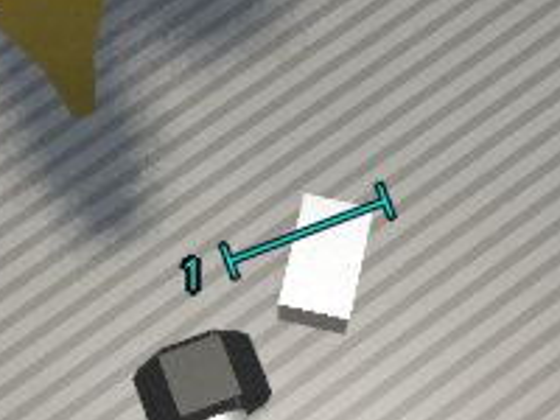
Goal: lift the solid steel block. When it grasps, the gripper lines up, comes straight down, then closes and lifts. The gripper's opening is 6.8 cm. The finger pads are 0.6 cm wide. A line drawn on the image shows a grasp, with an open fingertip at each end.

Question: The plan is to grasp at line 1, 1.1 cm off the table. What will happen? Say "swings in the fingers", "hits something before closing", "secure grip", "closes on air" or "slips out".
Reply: slips out
